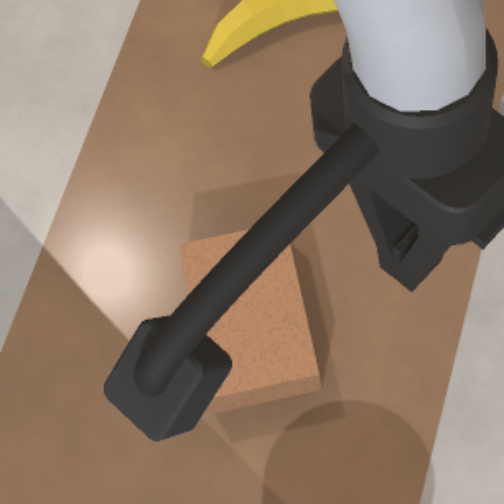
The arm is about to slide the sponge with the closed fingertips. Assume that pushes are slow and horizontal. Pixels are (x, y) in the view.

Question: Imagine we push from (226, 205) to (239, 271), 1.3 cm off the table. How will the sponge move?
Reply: It slides along with almost no turn.

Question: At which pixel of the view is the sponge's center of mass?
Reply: (250, 316)
